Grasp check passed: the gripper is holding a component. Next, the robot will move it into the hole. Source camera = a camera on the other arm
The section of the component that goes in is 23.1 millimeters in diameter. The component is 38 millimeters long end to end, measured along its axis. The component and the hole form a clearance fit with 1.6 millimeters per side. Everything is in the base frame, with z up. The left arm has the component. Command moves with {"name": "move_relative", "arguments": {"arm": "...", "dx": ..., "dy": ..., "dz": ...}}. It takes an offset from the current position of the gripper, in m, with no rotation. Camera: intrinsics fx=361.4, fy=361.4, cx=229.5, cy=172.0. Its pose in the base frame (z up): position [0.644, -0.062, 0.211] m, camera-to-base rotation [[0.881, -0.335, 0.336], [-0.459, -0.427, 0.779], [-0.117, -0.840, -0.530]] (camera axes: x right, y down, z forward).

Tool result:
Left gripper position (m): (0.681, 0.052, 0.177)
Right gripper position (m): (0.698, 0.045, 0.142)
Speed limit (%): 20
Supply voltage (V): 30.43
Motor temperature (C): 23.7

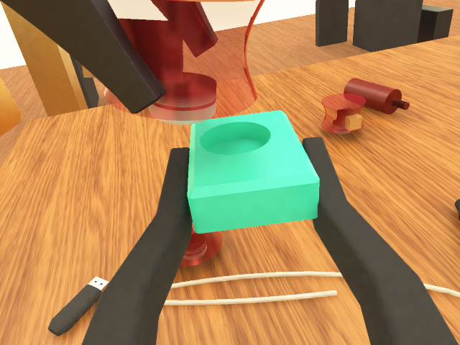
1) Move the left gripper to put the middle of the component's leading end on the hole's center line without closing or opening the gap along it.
{"name": "move_relative", "arguments": {"arm": "left", "dx": 0.016, "dy": -0.008, "dz": 0.000}}
